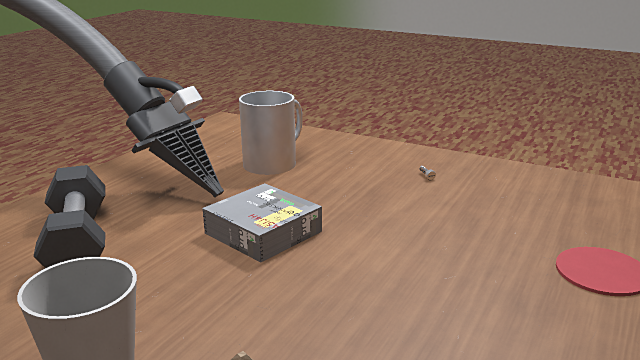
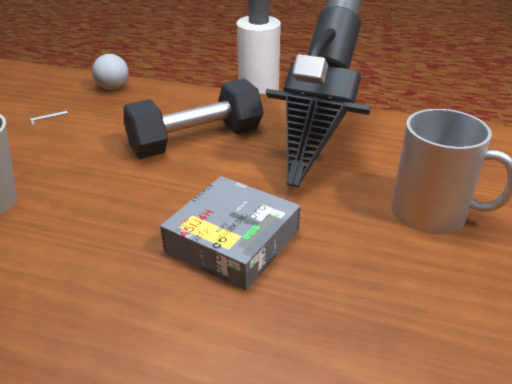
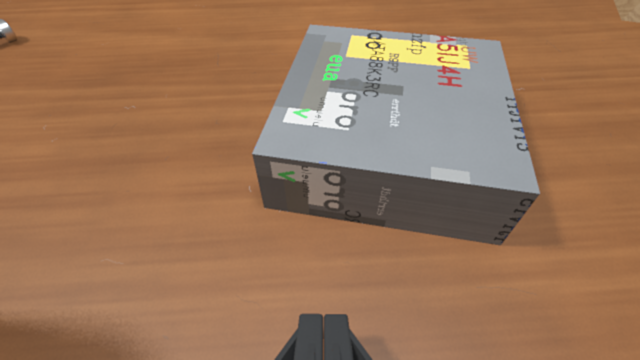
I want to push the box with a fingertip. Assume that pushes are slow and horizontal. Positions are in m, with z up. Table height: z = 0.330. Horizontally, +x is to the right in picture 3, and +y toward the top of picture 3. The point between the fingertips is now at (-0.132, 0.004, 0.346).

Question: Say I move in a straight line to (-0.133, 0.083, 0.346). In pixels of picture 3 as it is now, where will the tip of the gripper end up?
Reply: (321, 147)

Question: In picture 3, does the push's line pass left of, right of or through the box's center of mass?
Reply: Left of it

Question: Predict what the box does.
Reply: It slides, and turns clockwise by about 15° (seen from above).
